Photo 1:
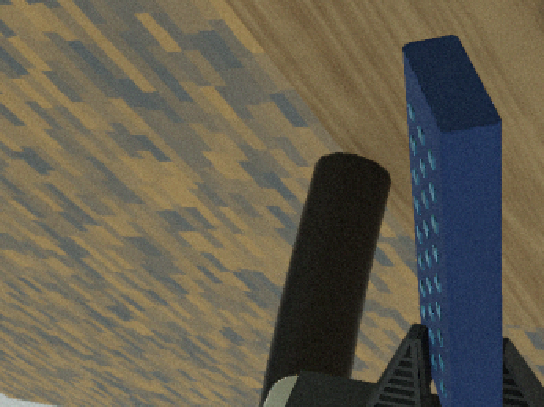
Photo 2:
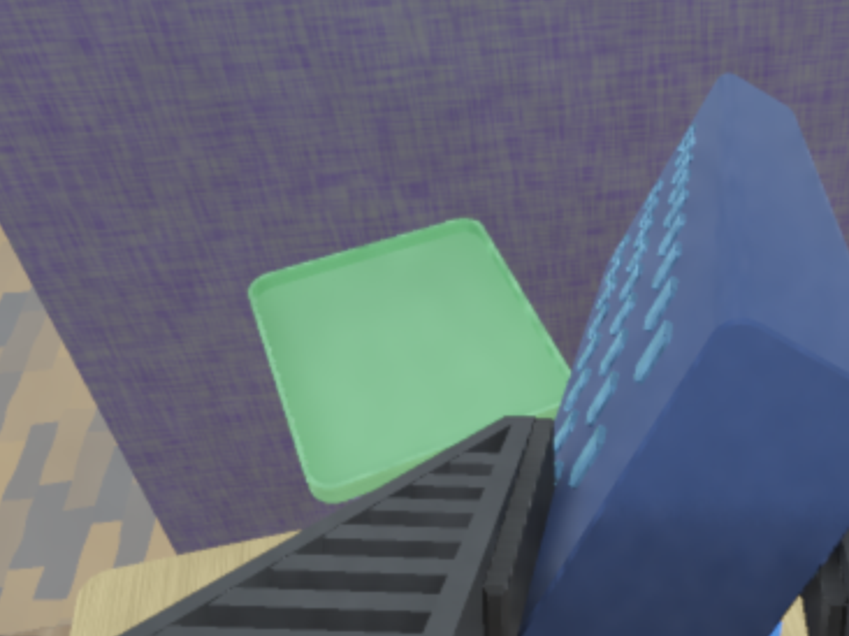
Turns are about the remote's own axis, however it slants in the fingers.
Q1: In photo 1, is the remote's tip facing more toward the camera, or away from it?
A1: Toward

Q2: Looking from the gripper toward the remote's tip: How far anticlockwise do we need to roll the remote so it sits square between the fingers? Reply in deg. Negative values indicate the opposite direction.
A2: 28

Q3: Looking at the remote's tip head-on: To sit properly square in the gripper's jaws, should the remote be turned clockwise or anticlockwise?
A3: Clockwise
